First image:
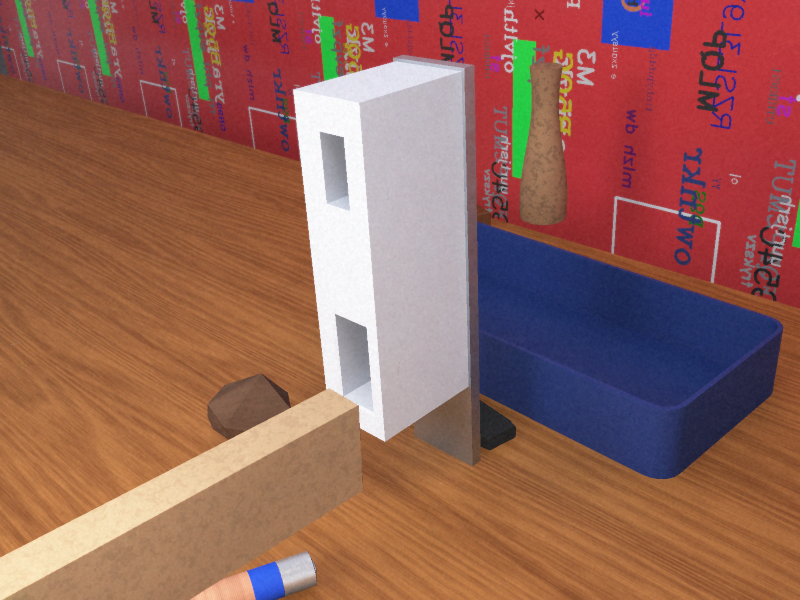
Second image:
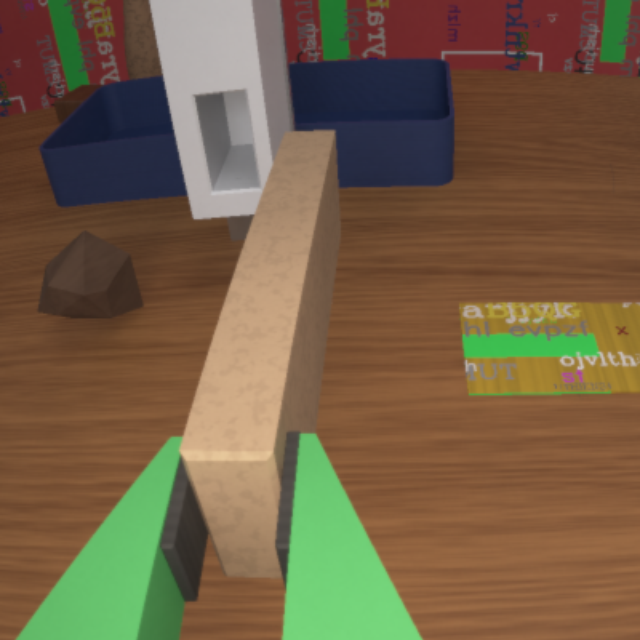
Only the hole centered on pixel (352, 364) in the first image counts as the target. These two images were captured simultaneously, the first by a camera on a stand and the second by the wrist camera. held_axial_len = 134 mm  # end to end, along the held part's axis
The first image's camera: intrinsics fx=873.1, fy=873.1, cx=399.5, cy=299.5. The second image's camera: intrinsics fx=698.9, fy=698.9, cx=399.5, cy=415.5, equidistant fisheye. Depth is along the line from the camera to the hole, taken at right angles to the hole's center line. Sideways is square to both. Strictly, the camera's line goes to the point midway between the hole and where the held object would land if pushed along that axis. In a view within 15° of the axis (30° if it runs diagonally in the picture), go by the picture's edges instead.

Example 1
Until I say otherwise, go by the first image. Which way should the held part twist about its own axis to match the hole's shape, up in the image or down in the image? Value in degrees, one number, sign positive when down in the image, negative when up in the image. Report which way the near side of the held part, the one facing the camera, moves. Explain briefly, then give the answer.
Across its tip, its midline runs from (346, 397) to (350, 477)
Matched to the hole, that would run from (345, 397) to (351, 477)
So it's rolled about 1° down in the image
So: -1

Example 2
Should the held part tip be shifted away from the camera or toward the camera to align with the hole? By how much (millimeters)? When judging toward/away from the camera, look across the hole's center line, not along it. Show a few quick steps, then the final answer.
The first image: tip at (348, 438), hole at (352, 364)
The second image: tip at (314, 182), hole at (227, 143)
Let g be the gap along the axis, d the offset away from the first image's camera, and s the offset downward in the first image
s ≈ 23.6 mm
In the first image it looks 14.5 mm out along the axis: 0.83 g + 0.56 d - 0.02 s = 14.5
In the second image it looks 0.8 mm out along the axis: 0.45 g + 0.84 d + 0.29 s = 0.8
Solving: g = 35.9 mm, d = -26.4 mm
So: Away, 26.4 mm

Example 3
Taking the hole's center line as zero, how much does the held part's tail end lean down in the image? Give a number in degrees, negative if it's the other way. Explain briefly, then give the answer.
Tip at (348, 438)
50 mm back along its center line: (234, 504)
If it were straight, that would be at (236, 509)
The difference has a component of 5.9 px up in the image
At about 3.08 px/mm, that's 5.9 / 3.08 = 1.9 mm
Its tail end leans asin(1.9 / 50) = 2° that way, so its tip points down in the image
So: -2
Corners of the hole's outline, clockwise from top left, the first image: (333, 314), (365, 328), (372, 413), (341, 397)
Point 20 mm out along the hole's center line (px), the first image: (316, 385)
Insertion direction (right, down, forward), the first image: [0.69, -0.36, 0.62]
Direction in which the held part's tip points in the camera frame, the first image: [0.71, -0.33, 0.62]
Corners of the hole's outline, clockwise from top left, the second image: (193, 97), (244, 91), (259, 188), (212, 192)
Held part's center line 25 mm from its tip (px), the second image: (305, 219)
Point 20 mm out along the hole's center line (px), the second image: (217, 167)
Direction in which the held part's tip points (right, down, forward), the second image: [0.00, -0.71, 0.71]
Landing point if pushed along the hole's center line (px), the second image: (321, 138)
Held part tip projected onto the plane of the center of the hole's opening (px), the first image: (415, 396)
